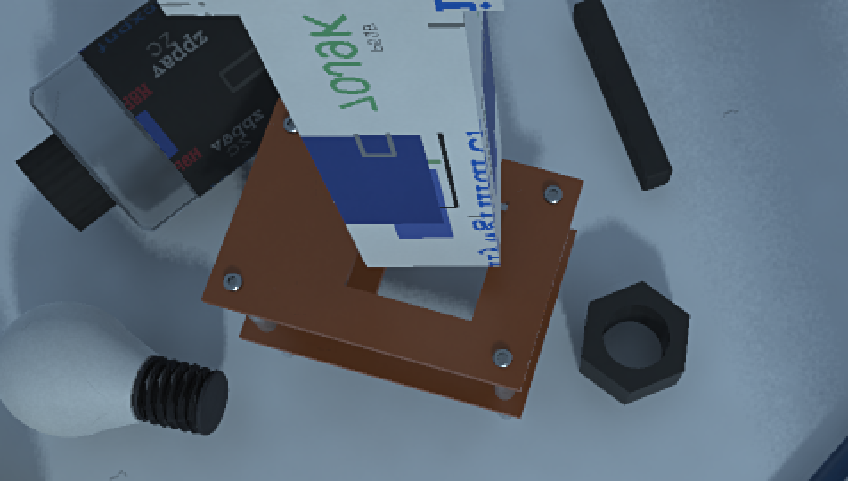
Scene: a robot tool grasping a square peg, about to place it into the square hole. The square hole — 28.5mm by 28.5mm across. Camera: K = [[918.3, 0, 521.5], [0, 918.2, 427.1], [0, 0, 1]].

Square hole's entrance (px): (427, 243)
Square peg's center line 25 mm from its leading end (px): (418, 144)
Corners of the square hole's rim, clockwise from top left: (385, 167), (509, 201), (471, 320), (343, 285)
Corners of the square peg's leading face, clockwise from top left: (376, 150), (498, 149), (496, 264), (371, 265)
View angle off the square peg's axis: 27°
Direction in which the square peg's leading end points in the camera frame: [0.03, 0.22, 0.97]
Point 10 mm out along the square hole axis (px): (422, 223)
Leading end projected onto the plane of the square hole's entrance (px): (438, 222)
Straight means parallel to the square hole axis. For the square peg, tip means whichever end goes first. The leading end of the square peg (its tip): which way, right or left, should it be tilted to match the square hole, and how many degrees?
Left, 2°
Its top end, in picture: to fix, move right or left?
right
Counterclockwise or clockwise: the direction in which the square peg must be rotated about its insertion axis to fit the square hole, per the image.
clockwise
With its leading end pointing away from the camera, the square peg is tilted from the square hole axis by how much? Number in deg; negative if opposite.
-1
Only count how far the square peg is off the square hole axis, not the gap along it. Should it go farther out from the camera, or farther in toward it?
Farther in toward the camera, 4 mm.
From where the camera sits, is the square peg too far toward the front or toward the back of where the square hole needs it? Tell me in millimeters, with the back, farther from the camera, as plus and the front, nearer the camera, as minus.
+4 mm
